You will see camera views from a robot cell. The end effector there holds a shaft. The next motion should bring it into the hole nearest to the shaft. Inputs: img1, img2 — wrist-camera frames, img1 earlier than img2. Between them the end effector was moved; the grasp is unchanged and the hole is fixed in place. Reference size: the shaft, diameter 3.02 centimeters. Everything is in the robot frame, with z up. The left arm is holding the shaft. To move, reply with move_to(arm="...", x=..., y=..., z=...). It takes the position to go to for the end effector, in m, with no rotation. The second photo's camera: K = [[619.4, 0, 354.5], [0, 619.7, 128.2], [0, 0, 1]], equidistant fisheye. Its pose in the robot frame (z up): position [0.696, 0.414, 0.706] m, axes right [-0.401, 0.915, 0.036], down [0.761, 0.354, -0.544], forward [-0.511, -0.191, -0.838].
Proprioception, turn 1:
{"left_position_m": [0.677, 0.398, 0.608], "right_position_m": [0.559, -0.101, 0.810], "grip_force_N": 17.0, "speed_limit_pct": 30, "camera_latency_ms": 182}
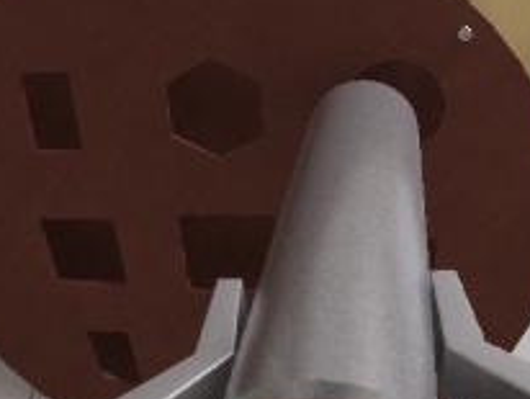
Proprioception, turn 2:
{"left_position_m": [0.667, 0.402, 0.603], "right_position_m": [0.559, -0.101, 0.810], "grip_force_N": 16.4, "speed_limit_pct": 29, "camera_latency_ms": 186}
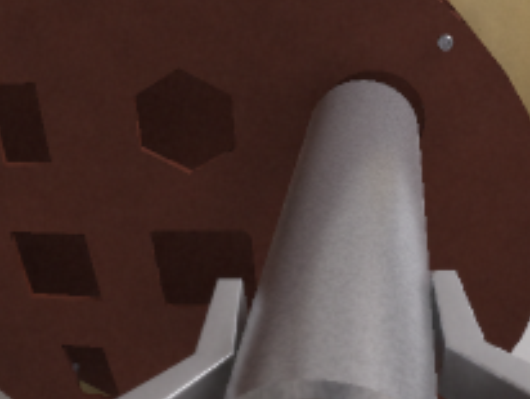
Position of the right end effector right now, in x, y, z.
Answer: [0.559, -0.101, 0.810]

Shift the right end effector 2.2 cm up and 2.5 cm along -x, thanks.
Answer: move_to(arm="right", x=0.534, y=-0.101, z=0.832)

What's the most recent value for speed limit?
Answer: 29%

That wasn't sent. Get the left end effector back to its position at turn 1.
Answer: move_to(arm="left", x=0.677, y=0.398, z=0.608)
